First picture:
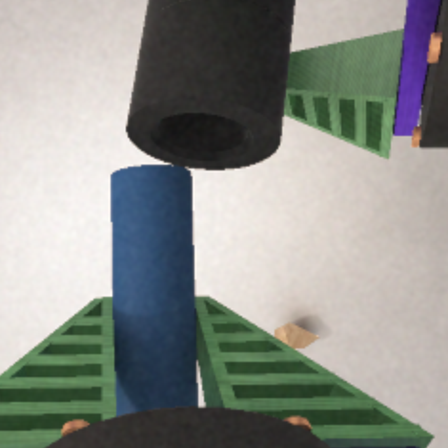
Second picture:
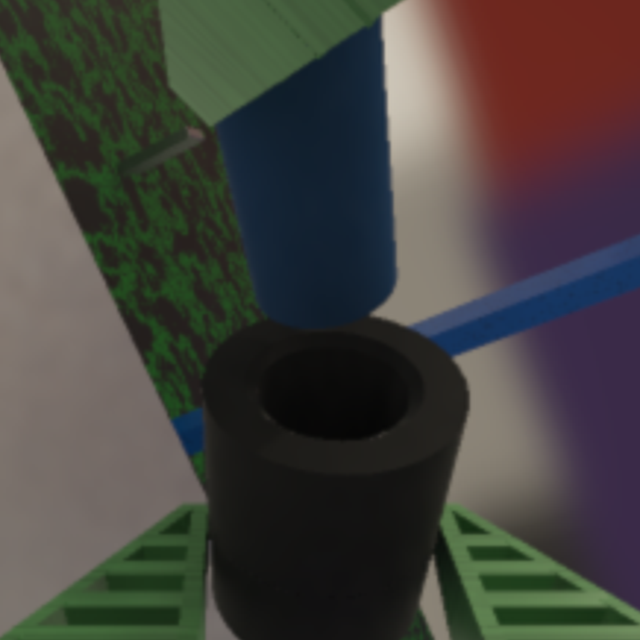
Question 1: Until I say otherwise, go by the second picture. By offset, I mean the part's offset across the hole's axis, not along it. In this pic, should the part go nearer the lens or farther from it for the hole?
Nearer
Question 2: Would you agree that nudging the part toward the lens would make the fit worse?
No
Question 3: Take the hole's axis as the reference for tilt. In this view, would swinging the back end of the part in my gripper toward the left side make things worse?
Yes
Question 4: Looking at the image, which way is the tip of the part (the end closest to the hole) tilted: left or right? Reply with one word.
right
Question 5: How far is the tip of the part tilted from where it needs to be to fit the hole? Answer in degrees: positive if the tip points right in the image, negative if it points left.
+10°
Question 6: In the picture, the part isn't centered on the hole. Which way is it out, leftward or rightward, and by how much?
Leftward, 2.6 mm
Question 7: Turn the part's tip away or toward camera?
toward
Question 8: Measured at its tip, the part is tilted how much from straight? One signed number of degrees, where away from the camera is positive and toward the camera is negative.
+7°
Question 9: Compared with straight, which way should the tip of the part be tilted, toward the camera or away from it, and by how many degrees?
Toward the camera, 7°
